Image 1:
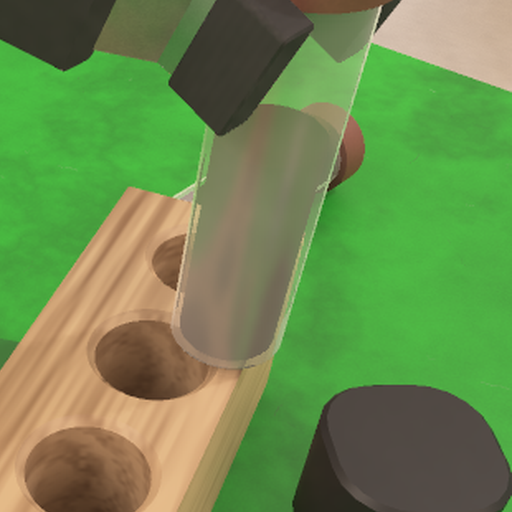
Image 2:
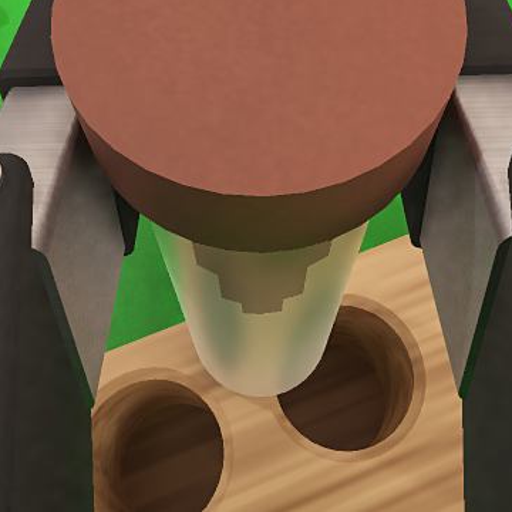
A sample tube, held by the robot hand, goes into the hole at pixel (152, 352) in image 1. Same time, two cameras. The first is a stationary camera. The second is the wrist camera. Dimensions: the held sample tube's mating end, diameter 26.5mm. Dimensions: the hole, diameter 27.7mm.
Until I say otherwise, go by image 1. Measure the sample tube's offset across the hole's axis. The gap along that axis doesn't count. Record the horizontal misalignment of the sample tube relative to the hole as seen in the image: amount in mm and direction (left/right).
16 mm right

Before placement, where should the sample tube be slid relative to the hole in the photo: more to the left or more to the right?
It should be slid more to the left.

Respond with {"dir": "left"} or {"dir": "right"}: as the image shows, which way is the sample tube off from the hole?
{"dir": "right"}

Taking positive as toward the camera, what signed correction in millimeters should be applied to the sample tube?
+9 mm

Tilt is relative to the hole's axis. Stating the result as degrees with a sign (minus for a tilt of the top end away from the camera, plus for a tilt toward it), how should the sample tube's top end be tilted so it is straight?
-2°

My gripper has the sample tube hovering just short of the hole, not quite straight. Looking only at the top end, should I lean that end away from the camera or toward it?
Away from the camera.
